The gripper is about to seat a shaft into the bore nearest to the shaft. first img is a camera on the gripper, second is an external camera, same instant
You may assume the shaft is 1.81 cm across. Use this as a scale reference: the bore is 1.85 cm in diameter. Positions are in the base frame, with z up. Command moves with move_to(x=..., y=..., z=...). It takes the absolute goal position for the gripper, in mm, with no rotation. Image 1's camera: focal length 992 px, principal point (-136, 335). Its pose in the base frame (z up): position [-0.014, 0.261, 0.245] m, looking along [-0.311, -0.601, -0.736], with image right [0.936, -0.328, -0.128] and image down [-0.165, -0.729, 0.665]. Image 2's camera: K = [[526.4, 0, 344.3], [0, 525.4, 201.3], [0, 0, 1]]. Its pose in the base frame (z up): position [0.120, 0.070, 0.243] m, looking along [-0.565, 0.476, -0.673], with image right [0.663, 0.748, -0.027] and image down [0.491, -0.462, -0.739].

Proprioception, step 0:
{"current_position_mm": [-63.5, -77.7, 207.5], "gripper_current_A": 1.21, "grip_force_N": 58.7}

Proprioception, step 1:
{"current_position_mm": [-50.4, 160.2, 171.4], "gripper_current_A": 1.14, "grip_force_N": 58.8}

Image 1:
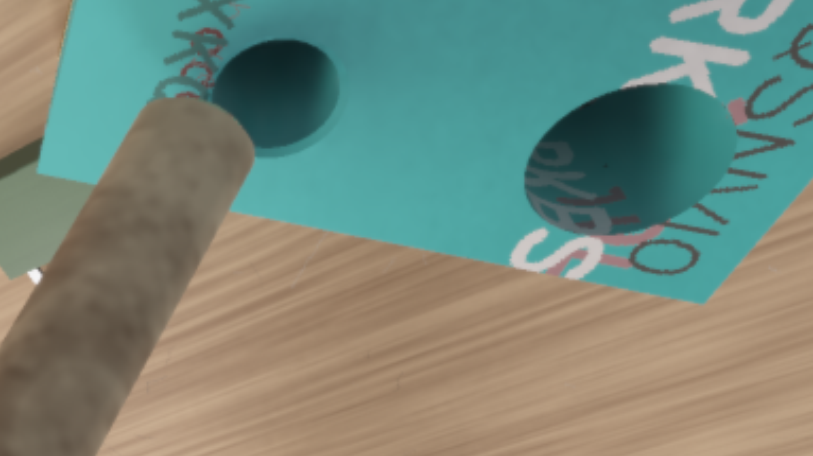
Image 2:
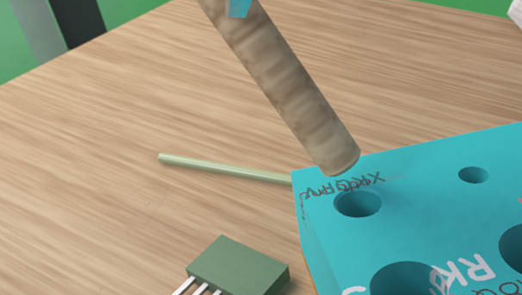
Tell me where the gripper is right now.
[-50.4, 160.2, 171.4]
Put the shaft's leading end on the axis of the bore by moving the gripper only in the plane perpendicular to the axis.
move_to(x=-39.6, y=157.4, z=172.6)
